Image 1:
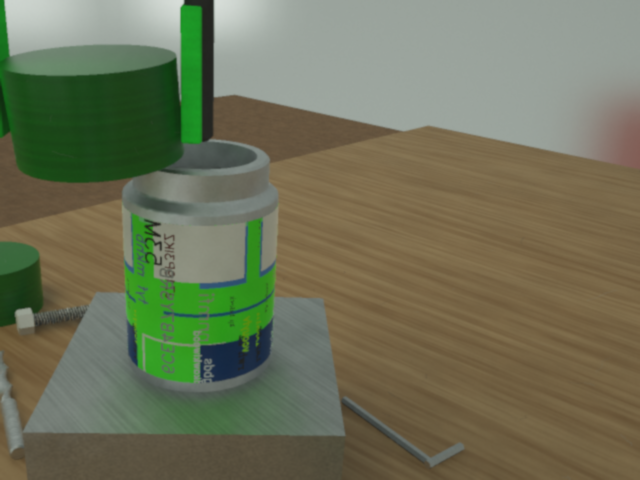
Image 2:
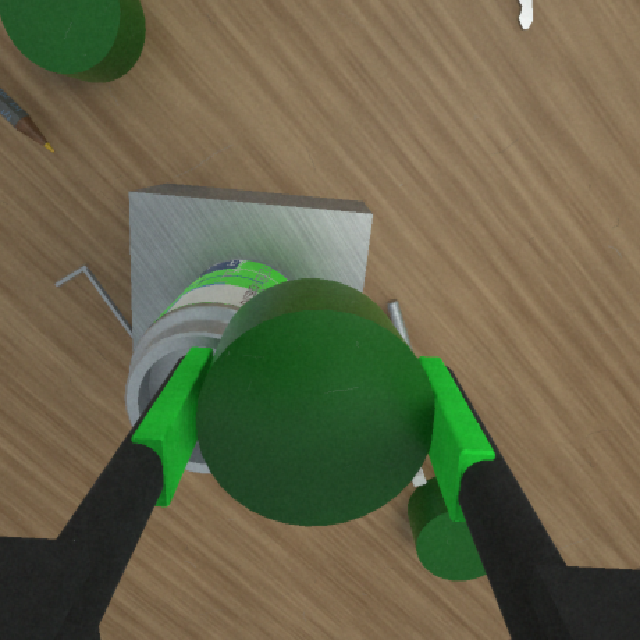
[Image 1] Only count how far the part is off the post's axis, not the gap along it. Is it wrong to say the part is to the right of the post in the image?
Yes
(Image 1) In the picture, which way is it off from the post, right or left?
left
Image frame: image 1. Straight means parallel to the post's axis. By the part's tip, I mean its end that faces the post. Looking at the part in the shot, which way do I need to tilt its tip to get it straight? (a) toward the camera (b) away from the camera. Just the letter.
a
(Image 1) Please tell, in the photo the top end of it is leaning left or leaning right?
left
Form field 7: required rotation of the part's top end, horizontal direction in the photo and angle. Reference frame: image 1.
Right, 4°
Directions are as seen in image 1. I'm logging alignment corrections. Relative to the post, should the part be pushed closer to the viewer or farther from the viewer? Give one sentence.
It should be pushed farther from the viewer.
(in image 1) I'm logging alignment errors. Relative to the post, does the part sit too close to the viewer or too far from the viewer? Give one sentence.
It sits too close to the viewer.
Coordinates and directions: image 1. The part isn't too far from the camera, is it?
No, it isn't.
